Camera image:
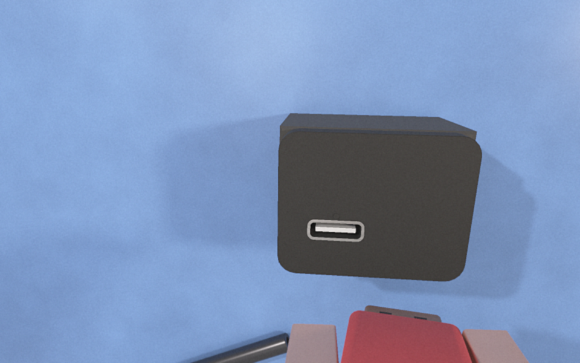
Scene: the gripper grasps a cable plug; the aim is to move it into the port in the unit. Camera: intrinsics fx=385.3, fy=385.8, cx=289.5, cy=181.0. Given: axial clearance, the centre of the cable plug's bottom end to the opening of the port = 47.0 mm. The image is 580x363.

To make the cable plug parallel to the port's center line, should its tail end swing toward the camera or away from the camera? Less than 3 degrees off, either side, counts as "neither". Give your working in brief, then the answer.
If it were straight, the cable plug would be seen about 36° from end-on
It's seen about 27° from end-on
Its tail end leans 36 - 27 = 9° toward the camera, so its tip points away from the camera
So: away
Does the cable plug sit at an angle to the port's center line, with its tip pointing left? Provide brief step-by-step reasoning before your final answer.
Tip at [401, 319]
10 mm back along its center line: [403, 341]
If it were straight, that would be at [410, 347]
The difference has a component of 5.8 px left
At about 4.59 px/mm, that's 5.8 / 4.59 = 1.3 mm
Its tail end leans asin(1.3 / 10) = 7° that way, so its tip points right
So: no
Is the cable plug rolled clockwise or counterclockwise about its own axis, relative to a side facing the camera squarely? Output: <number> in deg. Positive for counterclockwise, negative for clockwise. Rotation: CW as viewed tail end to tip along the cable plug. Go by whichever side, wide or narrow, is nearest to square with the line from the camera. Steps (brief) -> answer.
Across its tip, its midline runs from [364, 314] to [440, 325]
Square to the camera, that would run from [364, 319] to [440, 320]
So it's rolled about 9° clockwise
So: -9
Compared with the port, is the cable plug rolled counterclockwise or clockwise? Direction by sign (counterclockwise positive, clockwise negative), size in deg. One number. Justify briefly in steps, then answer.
Across its tip, its midline runs from [364, 314] to [440, 325]
Matched to the port, that would run from [364, 314] to [440, 325]
So it's rolled about 0°
So: 0
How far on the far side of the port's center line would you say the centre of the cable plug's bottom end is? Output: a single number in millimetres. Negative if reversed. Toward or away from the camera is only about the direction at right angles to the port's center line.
+6.6
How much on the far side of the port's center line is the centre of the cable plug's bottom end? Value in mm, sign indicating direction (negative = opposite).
+6.6
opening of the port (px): [335, 230]
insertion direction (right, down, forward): [0.08, -0.27, 0.96]
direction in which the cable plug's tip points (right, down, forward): [0.24, -0.14, 0.96]
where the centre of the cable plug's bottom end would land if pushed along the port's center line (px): [376, 240]
